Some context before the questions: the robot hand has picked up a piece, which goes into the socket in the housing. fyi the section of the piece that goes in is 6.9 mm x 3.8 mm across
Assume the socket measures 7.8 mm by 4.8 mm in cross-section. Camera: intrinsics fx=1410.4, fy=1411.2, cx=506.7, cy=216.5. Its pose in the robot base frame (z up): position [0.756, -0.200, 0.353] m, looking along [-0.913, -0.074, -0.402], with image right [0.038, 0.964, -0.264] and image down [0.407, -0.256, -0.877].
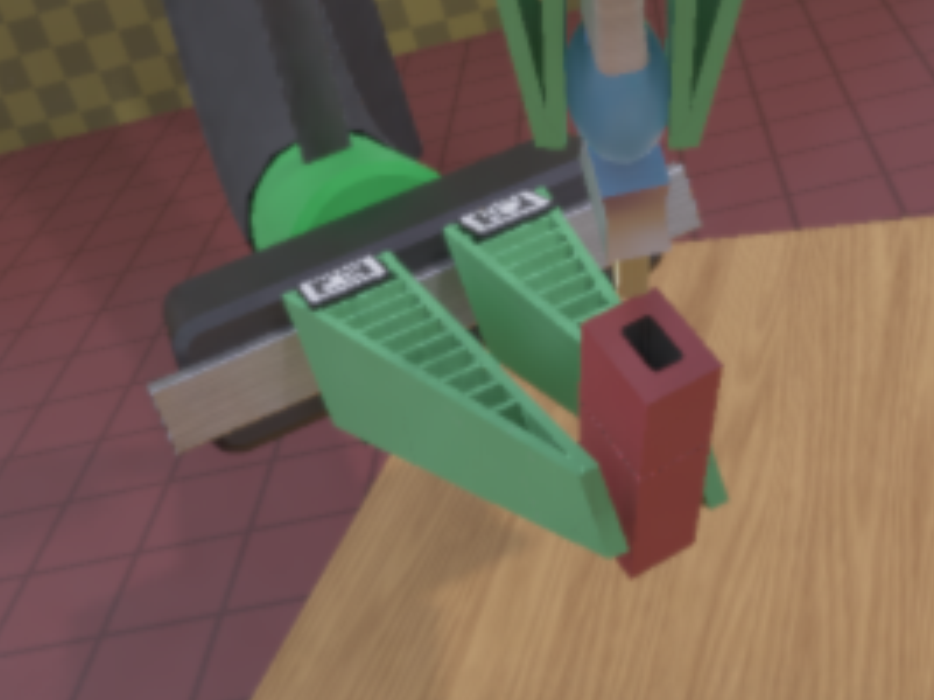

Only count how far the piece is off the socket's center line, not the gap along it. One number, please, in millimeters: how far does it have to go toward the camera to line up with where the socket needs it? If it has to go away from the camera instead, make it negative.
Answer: +9.6 mm
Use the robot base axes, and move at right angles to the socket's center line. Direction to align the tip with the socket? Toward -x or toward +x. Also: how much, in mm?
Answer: +x, 9.2 mm
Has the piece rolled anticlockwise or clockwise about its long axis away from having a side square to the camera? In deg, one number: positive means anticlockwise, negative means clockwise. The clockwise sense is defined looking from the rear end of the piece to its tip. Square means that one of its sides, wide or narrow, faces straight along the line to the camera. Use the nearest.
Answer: 9.7
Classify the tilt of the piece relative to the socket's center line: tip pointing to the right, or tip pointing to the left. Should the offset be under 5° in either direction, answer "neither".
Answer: neither
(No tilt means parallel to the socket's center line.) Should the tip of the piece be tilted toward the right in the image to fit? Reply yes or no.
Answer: no
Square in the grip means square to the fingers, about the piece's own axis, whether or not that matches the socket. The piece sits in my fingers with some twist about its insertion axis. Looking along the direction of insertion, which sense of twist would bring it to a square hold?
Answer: Clockwise
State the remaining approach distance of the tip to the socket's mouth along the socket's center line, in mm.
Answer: 0.8 mm
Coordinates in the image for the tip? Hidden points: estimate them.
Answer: (629, 274)
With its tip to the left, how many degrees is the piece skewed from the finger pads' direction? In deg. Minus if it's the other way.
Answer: -3.0
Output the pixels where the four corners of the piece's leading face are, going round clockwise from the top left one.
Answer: (608, 254), (638, 248), (650, 294), (620, 300)
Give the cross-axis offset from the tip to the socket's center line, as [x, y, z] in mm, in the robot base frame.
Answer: [9.2, 0.6, -4.4]
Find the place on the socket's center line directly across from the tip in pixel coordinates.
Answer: (652, 339)
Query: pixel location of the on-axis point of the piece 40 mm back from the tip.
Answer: (615, 60)
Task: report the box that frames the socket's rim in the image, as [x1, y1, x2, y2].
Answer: [620, 315, 682, 372]
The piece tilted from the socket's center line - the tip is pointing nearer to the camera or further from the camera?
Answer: Further
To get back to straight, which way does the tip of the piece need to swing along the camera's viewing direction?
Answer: Toward the camera
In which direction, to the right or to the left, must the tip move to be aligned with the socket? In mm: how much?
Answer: Right, 3.3 mm
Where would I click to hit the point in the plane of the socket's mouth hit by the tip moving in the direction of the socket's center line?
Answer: (629, 278)
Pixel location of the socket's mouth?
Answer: (651, 343)
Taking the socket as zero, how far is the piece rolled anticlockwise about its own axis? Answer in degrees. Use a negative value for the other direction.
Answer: -20.9
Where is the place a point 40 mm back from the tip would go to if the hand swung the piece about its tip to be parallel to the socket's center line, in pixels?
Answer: (646, 25)
